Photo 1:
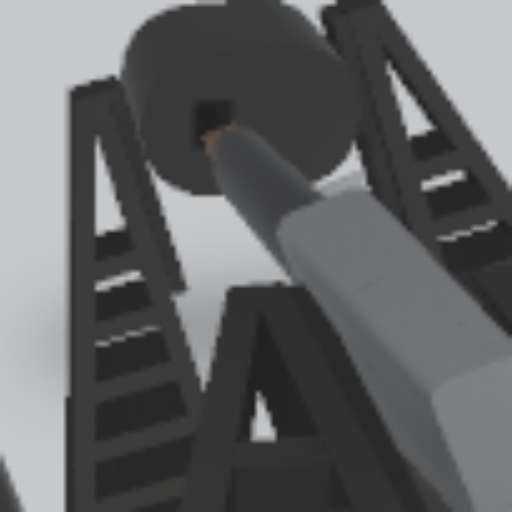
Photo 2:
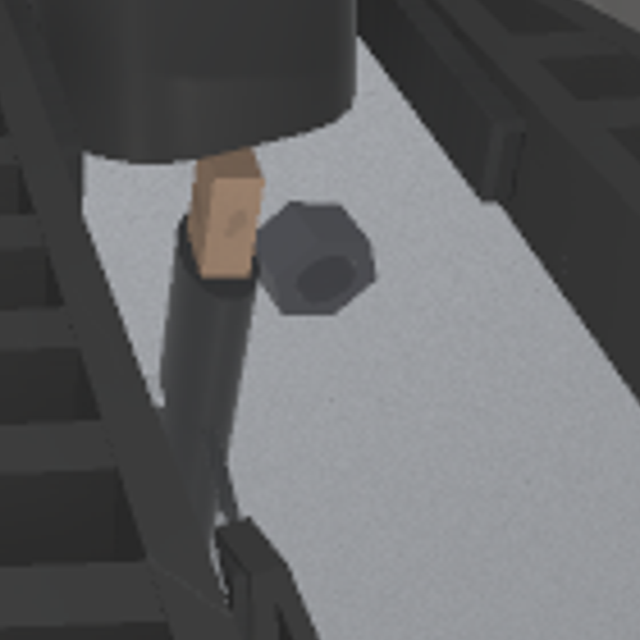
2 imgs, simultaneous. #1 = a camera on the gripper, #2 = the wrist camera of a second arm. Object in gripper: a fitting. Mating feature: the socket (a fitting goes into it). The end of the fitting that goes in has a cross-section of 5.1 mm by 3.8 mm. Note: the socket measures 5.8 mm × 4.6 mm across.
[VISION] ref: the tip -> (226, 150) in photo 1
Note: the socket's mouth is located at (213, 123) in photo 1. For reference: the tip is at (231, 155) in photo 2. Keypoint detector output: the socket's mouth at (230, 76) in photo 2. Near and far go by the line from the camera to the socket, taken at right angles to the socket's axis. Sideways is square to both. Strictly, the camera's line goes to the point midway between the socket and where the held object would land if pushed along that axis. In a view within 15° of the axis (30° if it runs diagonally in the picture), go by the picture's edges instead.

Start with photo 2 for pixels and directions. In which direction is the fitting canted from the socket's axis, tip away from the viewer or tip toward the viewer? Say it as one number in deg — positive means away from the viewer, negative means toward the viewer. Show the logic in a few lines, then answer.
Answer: Tip at (231, 155)
30 mm back along its center line: (196, 394)
If it were straight, that would be at (237, 459)
The difference has a component of 50.8 px away from the viewer
At about 8.17 px/mm, that's 50.8 / 8.17 = 6.2 mm
Its back end leans asin(6.2 / 30) = 12° that way, so its tip points toward the viewer
Answer: -12

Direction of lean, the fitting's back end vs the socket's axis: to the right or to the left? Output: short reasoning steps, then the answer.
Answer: Tip at (231, 155)
30 mm back along its center line: (196, 394)
If it were straight, that would be at (237, 459)
The difference has a component of 41.3 px to the left
At about 12.22 px/mm, that's 41.3 / 12.22 = 3.4 mm
Its back end leans asin(3.4 / 30) = 7° that way, so its tip points to the right
Answer: Left
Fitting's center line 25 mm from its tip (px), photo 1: (276, 203)
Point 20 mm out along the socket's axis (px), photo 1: (252, 203)
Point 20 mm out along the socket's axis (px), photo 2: (234, 291)
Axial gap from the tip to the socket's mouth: 7.1 mm
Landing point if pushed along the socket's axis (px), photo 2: (230, 75)
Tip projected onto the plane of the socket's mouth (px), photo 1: (213, 123)
